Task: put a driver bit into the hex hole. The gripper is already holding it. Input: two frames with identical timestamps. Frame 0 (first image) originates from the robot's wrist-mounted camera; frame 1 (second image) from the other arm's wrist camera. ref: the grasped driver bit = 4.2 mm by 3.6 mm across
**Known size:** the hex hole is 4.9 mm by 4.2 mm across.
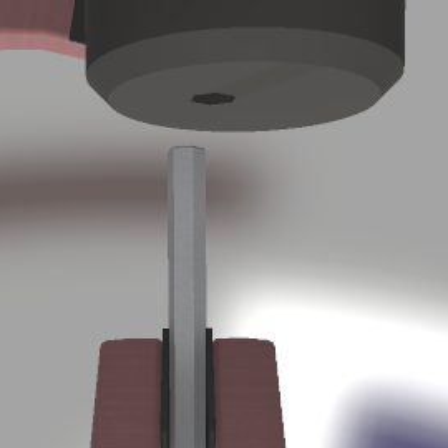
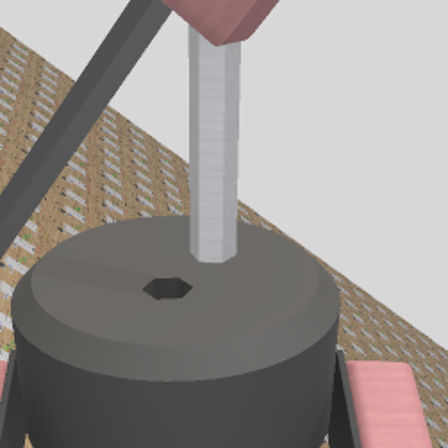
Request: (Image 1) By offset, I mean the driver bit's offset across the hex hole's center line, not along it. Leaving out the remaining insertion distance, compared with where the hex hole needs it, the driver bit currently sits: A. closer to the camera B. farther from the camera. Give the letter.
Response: B

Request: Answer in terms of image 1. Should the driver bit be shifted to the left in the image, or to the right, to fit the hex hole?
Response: It should be shifted to the right.

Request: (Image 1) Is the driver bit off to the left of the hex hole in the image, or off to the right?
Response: It's off to the left.
